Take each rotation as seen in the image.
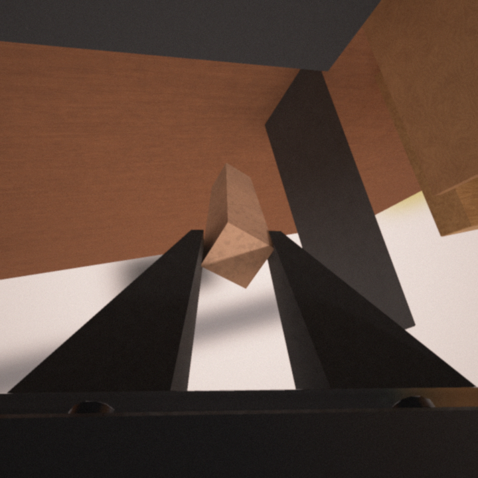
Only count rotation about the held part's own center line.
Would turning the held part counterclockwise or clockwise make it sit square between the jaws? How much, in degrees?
Counterclockwise, 30 degrees
